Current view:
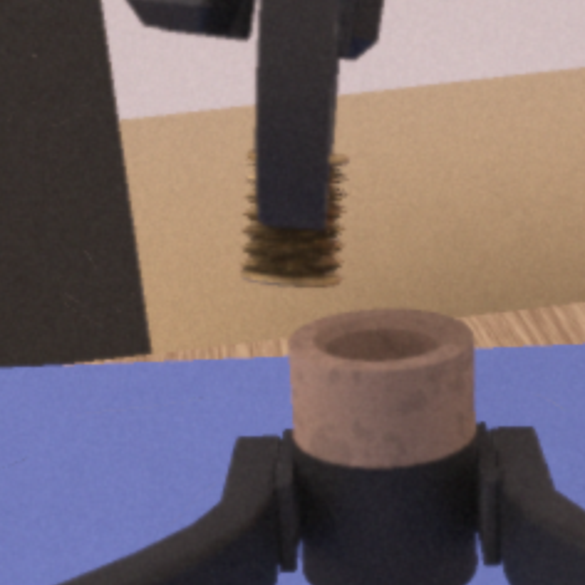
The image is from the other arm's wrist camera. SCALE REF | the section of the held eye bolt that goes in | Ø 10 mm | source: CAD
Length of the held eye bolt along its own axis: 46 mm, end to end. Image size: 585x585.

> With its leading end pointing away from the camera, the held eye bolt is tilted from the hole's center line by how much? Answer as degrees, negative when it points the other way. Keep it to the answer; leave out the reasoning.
-10.1
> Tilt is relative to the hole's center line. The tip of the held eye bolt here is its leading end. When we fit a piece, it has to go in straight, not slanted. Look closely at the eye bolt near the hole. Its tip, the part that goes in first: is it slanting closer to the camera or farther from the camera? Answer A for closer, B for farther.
A
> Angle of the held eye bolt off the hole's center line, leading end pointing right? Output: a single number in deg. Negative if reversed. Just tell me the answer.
-6.6
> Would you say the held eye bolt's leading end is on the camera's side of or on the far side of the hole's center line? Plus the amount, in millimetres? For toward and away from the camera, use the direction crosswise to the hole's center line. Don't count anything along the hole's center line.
1.4 mm to the far side
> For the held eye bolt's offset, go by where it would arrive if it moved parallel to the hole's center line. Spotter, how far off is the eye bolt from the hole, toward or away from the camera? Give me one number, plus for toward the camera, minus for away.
-1.4 mm
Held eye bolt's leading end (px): (290, 280)
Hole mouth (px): (380, 337)
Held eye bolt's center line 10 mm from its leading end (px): (297, 173)
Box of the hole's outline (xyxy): [323, 319, 437, 357]
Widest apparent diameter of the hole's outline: 114 px
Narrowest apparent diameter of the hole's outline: 38 px
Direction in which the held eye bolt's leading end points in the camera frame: [-0.06, 0.98, 0.16]
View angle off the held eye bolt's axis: 82.9°
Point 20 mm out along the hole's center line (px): (372, 127)
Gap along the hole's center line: 5.7 mm
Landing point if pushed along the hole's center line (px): (294, 337)
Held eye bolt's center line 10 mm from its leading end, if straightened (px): (284, 176)
